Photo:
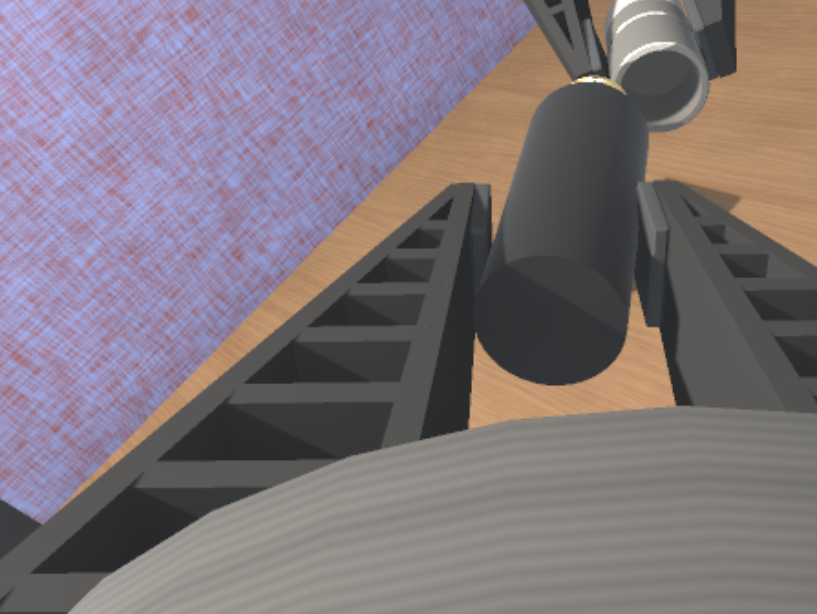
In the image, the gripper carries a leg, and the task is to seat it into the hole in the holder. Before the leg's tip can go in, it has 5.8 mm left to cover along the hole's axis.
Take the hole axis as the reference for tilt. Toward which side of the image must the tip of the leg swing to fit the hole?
Left
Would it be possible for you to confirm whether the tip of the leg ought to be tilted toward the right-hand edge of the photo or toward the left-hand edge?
It ought to be tilted toward the left-hand edge.
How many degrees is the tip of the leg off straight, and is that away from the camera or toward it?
6°, away from the camera
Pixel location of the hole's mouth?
(660, 89)
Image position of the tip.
(594, 111)
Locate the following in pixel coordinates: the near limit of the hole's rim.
(655, 50)
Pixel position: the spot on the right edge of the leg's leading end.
(628, 105)
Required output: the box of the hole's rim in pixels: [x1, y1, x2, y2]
[619, 49, 702, 126]
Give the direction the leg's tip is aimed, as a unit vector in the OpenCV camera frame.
[0.15, -0.49, 0.86]
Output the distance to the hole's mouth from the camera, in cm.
18.6 cm
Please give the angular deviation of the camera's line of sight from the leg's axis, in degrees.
20 degrees
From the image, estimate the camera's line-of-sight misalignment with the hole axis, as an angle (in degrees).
24 degrees
